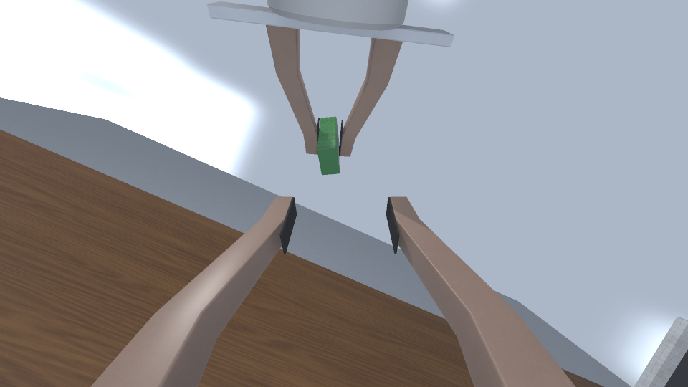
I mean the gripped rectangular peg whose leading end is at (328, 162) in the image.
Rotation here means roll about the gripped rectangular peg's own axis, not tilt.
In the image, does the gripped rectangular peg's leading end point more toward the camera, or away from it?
toward

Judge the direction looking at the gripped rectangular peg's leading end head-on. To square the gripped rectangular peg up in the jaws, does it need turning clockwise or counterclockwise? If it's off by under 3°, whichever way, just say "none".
clockwise

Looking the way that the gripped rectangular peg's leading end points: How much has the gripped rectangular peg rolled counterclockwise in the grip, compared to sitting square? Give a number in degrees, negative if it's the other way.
-10
